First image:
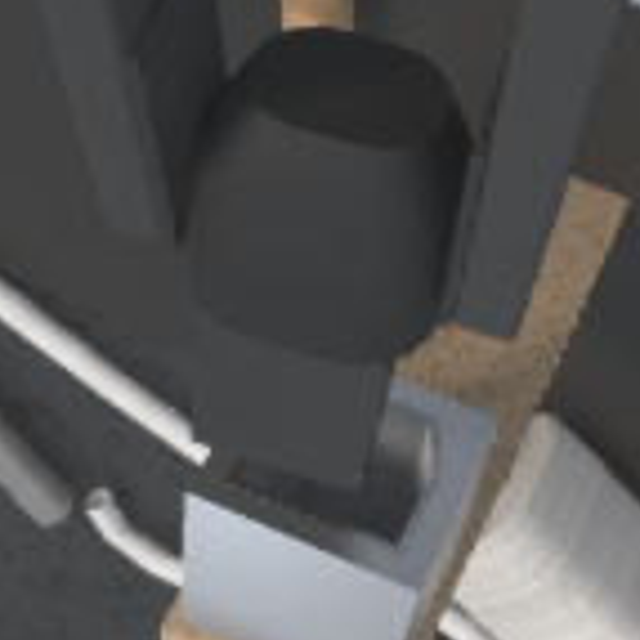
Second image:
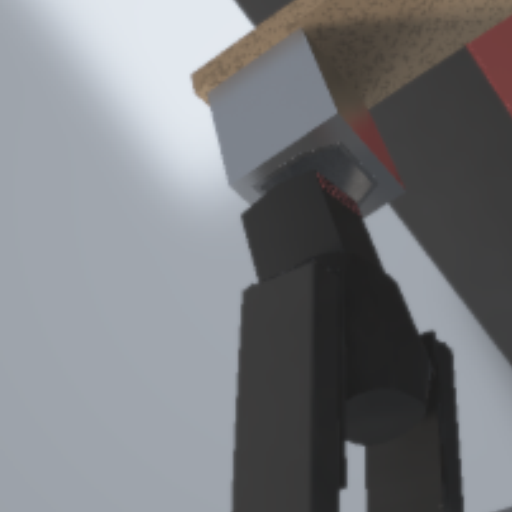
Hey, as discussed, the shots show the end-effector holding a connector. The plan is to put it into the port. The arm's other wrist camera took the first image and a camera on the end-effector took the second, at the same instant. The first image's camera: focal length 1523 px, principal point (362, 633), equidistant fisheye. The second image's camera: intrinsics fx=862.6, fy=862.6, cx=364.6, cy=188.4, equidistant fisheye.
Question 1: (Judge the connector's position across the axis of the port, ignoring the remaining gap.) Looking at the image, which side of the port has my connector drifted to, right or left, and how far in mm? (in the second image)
Left, 3.5 mm
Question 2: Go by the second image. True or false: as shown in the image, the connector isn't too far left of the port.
False
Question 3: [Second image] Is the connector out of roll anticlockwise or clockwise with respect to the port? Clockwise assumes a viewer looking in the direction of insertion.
Anticlockwise
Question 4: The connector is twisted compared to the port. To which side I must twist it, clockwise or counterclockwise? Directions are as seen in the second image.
Clockwise
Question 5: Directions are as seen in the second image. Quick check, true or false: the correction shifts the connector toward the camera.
False
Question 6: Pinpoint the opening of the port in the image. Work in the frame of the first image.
(347, 454)
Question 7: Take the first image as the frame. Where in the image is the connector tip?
(295, 410)
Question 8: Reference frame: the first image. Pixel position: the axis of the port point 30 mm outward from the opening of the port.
(396, 220)
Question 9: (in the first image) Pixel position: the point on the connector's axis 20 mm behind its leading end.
(321, 250)
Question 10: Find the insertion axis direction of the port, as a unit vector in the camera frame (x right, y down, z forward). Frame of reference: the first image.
[-0.12, 0.45, 0.89]
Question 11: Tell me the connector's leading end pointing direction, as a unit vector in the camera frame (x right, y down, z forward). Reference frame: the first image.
[-0.13, 0.45, 0.88]
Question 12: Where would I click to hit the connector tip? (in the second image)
(303, 209)
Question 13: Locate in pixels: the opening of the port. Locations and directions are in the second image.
(321, 188)
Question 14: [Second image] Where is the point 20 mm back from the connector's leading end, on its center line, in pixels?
(339, 314)
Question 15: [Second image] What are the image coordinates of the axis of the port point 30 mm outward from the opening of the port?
(377, 341)
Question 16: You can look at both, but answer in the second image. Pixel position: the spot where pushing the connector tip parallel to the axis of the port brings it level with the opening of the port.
(293, 180)
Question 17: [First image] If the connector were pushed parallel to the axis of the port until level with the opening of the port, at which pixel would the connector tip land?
(289, 452)
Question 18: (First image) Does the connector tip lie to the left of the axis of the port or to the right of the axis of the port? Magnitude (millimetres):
4.9 mm left
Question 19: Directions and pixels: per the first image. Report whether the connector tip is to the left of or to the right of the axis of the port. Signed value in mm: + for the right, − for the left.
-4.9
